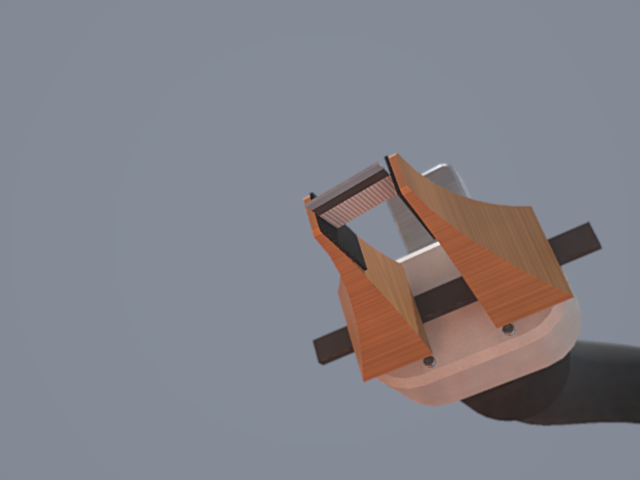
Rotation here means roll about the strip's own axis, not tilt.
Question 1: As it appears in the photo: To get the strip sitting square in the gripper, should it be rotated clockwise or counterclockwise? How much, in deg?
clockwise, 5°
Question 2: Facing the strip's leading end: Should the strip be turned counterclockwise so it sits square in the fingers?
no
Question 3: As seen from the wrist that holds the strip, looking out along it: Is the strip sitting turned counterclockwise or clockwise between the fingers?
clockwise
